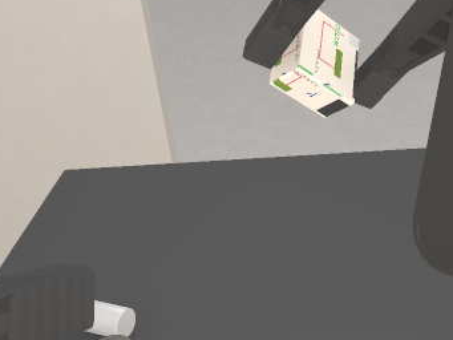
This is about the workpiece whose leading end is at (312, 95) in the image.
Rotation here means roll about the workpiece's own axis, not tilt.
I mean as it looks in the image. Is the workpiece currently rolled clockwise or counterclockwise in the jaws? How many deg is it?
clockwise, 18°

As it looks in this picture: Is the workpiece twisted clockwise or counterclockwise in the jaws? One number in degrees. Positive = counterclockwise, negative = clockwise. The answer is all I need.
-18

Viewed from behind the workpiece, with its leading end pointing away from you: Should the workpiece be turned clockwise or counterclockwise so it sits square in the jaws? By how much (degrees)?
clockwise, 18°

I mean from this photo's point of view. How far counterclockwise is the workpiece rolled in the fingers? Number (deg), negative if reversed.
-18
